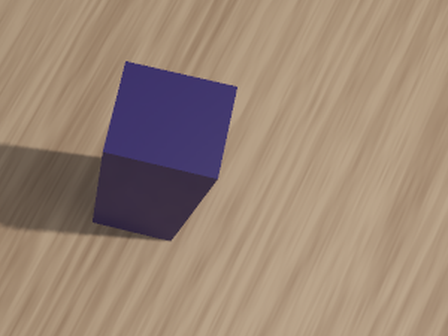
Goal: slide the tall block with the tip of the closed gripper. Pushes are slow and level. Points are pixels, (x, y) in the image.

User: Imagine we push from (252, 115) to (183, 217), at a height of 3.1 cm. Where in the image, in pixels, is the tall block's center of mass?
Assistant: (152, 166)

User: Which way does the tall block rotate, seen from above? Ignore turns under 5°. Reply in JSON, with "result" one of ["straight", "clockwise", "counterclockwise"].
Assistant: {"result": "clockwise"}
